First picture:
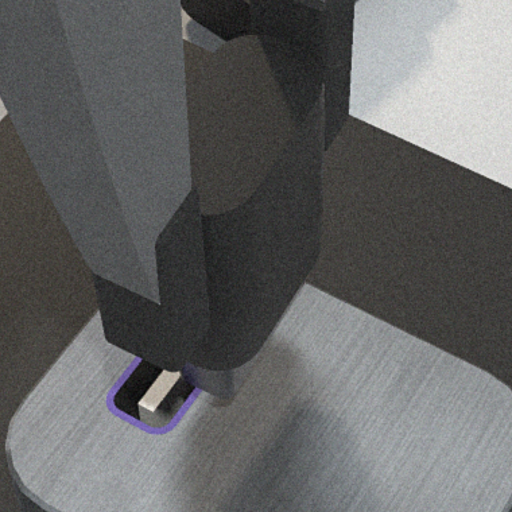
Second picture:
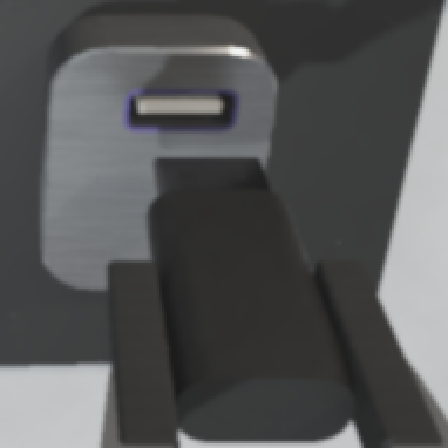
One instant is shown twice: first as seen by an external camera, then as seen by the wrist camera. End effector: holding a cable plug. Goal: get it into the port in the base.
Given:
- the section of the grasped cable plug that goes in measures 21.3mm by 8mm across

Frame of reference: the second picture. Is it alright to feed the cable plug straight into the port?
No. Tilt the cable plug's back end 3 degrees right, pivoting on its leading end. Turn it 2 degrees clockwise, as seen from its back end. Move the cable plug 1.0 mm left and 8.6 mm towards the camera. Then slide it straight in.
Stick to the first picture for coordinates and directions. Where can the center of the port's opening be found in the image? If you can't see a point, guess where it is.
[180, 357]
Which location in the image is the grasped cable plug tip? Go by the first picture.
[243, 327]
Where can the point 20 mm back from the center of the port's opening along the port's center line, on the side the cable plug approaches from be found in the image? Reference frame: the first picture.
[172, 271]
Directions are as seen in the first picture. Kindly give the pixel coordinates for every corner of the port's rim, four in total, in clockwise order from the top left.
[198, 287], [250, 313], [162, 432], [107, 403]
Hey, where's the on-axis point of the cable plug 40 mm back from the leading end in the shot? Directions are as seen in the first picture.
[233, 142]
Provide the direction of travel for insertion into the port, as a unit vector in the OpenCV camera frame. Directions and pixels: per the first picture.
[-0.05, 0.58, 0.81]
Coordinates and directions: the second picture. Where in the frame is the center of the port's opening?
[181, 110]
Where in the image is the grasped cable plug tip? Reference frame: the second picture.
[205, 171]
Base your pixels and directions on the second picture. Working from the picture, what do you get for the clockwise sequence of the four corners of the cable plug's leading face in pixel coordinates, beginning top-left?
[152, 155], [261, 155], [258, 187], [151, 187]
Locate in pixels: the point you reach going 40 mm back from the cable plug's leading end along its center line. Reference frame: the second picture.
[257, 383]
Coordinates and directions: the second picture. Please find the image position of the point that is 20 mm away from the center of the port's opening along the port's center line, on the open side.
[204, 185]
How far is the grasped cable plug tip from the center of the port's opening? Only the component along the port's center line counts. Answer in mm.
8.5 mm
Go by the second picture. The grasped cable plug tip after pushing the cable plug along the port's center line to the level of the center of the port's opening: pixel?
[196, 141]
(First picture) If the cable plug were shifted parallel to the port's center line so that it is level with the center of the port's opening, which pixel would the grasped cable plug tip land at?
[244, 362]
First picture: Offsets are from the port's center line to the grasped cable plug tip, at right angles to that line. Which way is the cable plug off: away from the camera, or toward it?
toward
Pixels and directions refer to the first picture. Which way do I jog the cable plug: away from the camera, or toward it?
away
